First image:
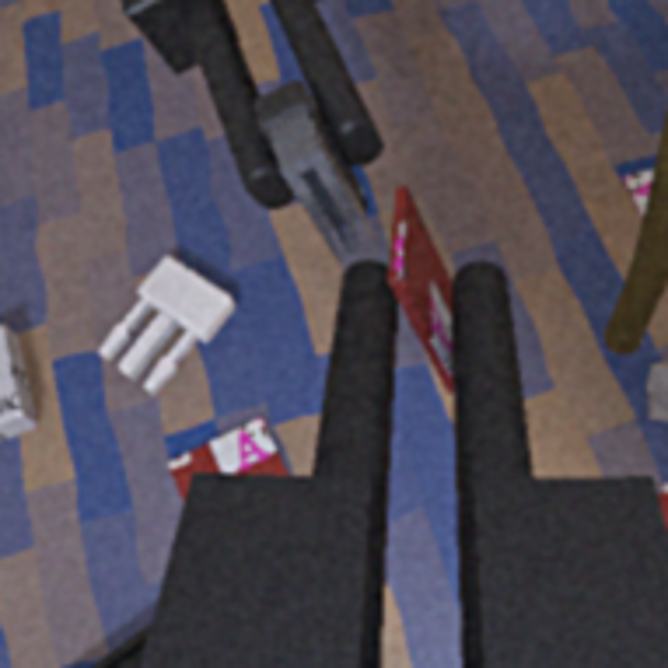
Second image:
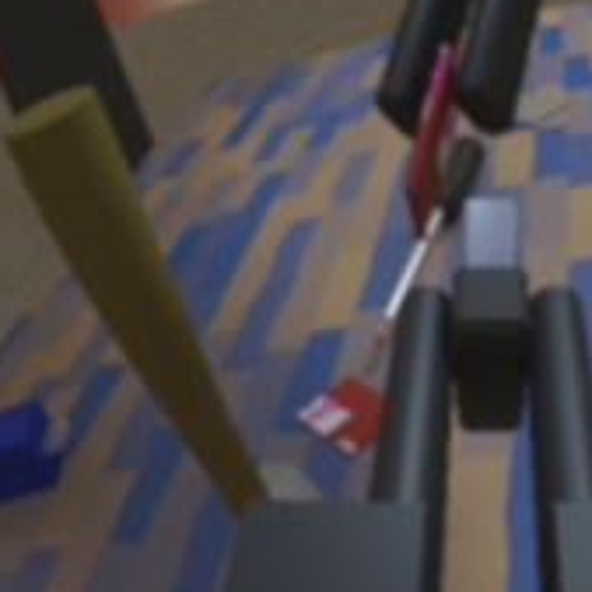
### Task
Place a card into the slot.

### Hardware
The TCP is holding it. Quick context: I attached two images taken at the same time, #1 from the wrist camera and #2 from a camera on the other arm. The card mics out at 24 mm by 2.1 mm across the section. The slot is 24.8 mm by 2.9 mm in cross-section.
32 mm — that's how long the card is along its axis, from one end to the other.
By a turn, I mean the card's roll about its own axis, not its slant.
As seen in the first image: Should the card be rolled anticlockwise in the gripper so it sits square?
no
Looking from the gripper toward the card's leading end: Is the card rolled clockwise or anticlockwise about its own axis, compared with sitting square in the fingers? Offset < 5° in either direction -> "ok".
anticlockwise
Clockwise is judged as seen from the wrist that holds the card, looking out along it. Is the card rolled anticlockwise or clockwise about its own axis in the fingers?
anticlockwise
